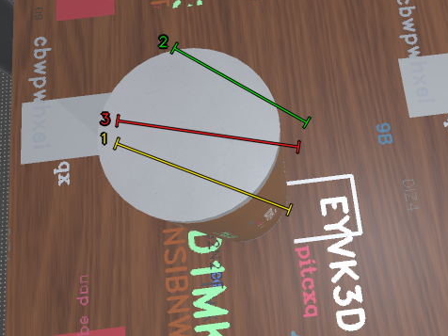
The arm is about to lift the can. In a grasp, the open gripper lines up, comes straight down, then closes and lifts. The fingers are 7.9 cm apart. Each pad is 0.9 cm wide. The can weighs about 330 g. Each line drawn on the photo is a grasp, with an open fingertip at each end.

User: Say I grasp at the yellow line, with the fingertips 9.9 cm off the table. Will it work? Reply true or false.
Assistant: true
